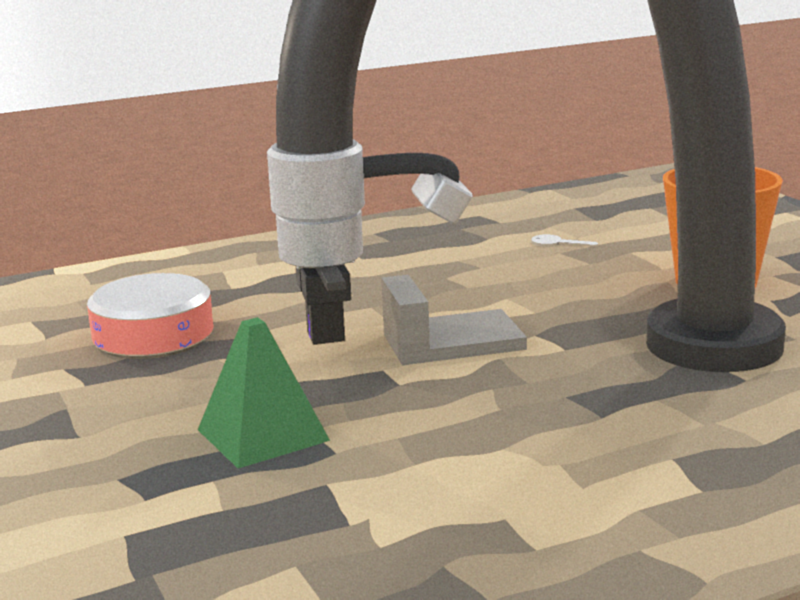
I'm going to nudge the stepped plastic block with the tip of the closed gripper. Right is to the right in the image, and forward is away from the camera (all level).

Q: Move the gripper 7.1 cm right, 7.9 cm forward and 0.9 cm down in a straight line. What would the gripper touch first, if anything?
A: The stepped plastic block
